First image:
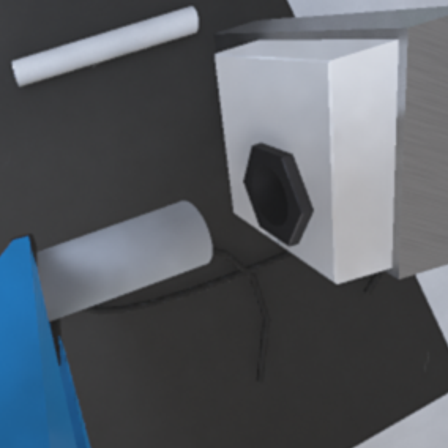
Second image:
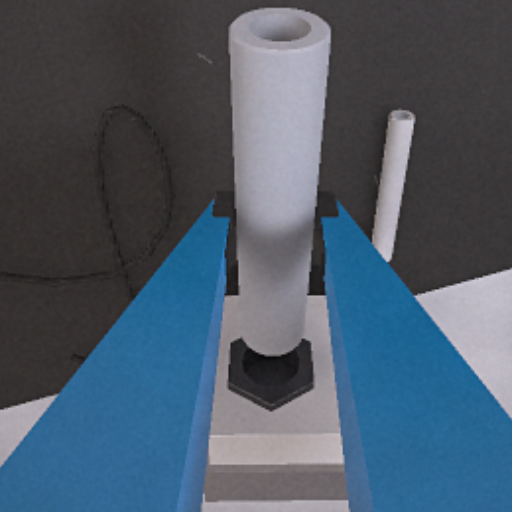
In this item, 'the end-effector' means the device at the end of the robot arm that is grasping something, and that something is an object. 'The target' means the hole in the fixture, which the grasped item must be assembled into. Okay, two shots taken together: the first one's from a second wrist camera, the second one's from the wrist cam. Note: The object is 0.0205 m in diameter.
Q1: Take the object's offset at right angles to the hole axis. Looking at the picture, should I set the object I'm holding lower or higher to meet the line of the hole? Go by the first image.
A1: higher
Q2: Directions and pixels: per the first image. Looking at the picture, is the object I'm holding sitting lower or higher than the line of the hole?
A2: lower
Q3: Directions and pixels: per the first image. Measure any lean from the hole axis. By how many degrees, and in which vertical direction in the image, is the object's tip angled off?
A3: 3° up
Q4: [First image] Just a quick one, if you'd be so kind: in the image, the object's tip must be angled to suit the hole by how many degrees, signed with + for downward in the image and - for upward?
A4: +3°
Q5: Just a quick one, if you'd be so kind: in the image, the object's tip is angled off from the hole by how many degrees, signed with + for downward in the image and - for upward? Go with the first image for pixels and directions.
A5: -3°
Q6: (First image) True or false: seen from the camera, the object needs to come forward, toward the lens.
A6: False
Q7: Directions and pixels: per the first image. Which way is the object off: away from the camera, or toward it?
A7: toward
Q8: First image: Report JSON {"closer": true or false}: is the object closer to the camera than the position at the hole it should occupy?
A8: {"closer": true}
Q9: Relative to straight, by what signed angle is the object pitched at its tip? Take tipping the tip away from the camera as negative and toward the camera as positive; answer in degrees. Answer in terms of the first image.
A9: -7°
